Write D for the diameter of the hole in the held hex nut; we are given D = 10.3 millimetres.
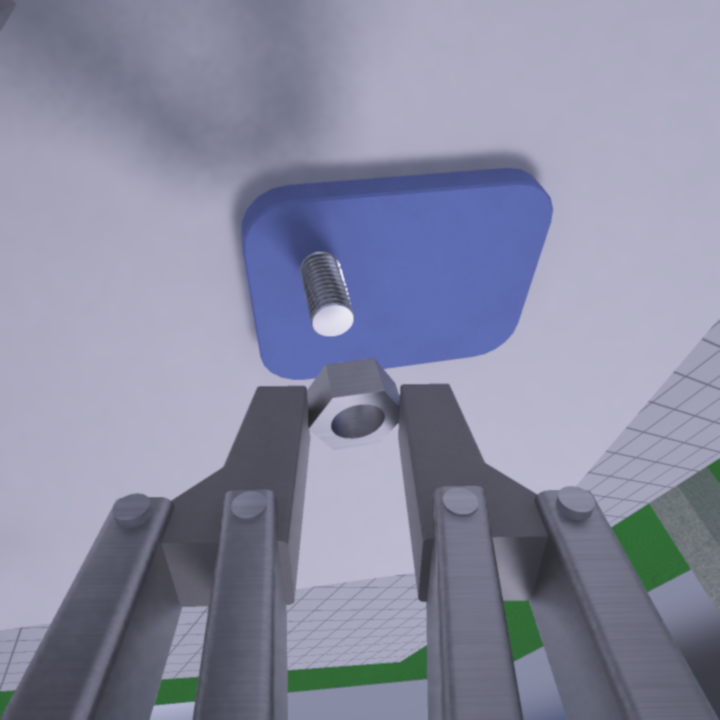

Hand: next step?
It's lined up and straight, so guide it straight on.
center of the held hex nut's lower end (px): (349, 388)
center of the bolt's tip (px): (333, 321)
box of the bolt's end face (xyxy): [311, 304, 354, 337]
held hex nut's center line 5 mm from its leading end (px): (354, 407)
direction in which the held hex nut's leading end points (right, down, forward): [-0.20, -0.71, 0.67]
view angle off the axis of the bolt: 42.9°
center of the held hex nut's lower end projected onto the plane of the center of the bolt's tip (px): (332, 321)
